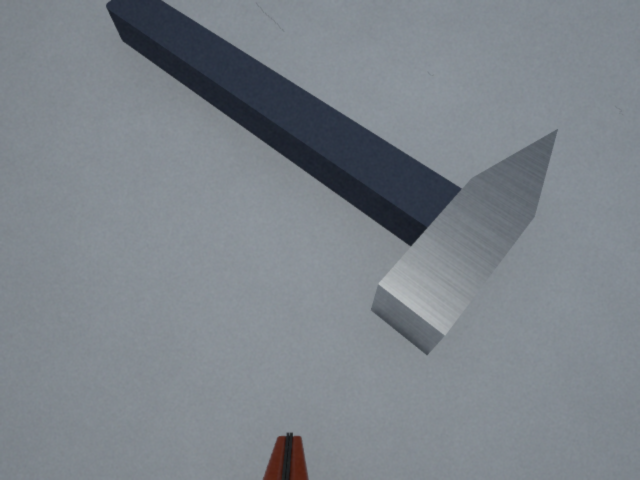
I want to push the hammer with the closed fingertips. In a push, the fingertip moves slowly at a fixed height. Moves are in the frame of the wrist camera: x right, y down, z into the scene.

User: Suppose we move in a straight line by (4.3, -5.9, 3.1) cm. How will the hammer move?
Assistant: It slides along with almost no turn.

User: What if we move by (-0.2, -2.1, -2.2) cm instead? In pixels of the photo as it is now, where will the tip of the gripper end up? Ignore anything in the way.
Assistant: (275, 405)

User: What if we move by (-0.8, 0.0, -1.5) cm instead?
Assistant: (255, 478)

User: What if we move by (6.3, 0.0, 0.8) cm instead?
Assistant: (498, 438)
